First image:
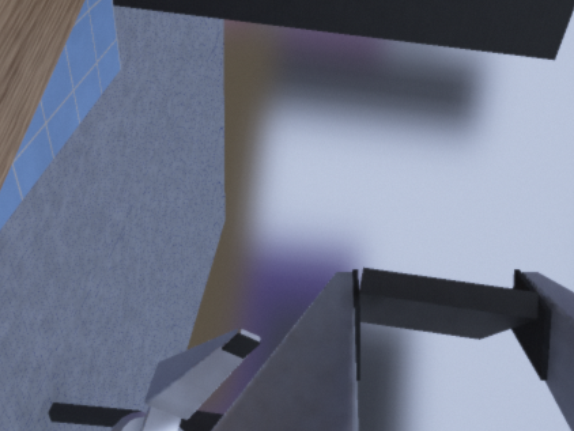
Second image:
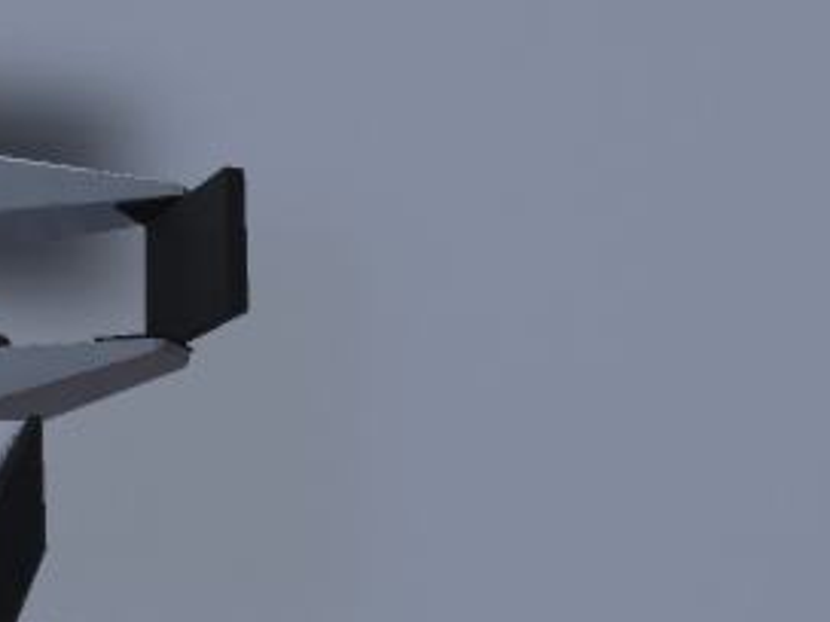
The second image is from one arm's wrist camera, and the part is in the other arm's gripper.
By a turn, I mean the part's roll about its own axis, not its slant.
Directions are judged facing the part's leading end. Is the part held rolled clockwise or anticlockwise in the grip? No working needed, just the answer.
Anticlockwise
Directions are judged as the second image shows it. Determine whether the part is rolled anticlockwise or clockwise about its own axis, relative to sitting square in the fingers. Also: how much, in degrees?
Anticlockwise, 8°
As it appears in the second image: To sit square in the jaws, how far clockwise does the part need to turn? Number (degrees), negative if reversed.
8
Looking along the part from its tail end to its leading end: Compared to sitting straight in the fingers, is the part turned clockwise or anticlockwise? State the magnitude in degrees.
Clockwise, 8°
